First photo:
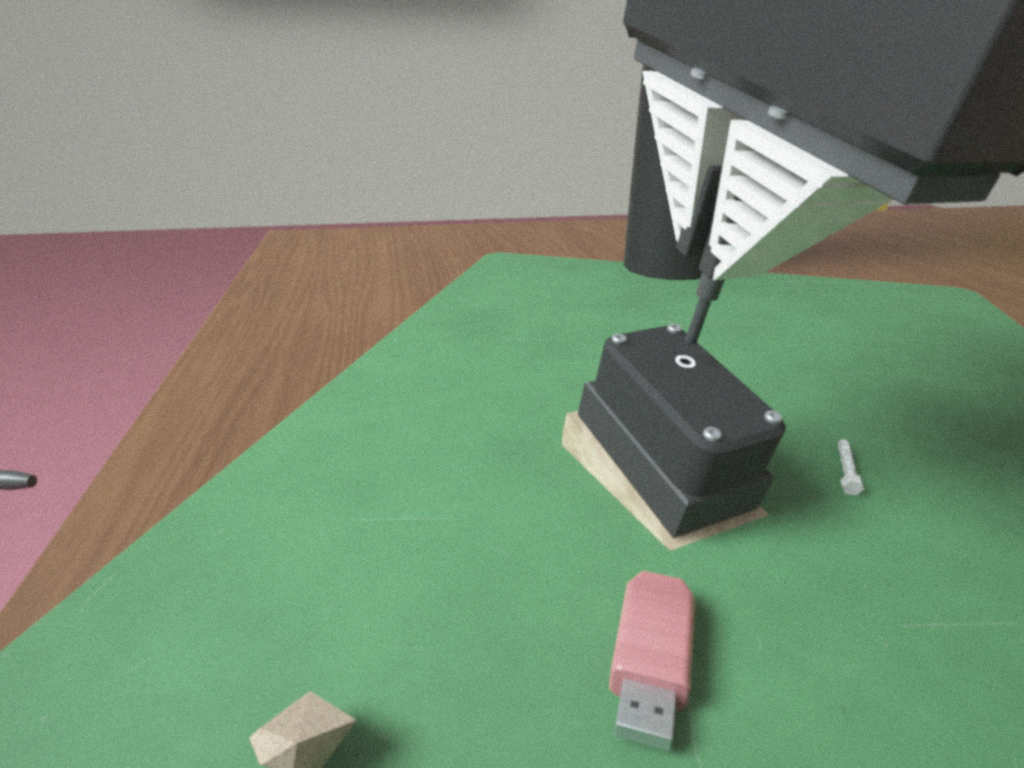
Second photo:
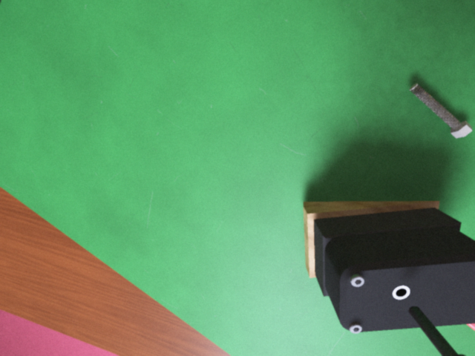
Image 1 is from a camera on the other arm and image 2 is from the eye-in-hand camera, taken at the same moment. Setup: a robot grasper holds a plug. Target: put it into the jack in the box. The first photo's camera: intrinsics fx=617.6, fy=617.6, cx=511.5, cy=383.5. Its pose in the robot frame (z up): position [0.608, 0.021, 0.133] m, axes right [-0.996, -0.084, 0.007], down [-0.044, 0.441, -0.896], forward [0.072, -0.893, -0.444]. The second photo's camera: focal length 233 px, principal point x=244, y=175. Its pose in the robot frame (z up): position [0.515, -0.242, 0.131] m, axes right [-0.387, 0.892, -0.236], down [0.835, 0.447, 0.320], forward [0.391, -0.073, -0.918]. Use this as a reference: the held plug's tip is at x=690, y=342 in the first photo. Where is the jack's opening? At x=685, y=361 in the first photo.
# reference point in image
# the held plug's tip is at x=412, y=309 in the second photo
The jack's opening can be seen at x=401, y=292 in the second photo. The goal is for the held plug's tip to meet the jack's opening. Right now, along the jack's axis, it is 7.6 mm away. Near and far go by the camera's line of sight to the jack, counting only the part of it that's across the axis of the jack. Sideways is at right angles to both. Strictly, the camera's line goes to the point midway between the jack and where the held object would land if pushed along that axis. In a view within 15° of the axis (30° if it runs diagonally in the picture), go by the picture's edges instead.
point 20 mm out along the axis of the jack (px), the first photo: x=702, y=310
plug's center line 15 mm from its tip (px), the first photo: x=704, y=303
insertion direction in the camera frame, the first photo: [-0.10, 0.78, 0.62]
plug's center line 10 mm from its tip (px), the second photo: x=434, y=336
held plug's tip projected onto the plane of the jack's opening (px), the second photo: x=399, y=292
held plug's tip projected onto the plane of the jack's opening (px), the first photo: x=684, y=360
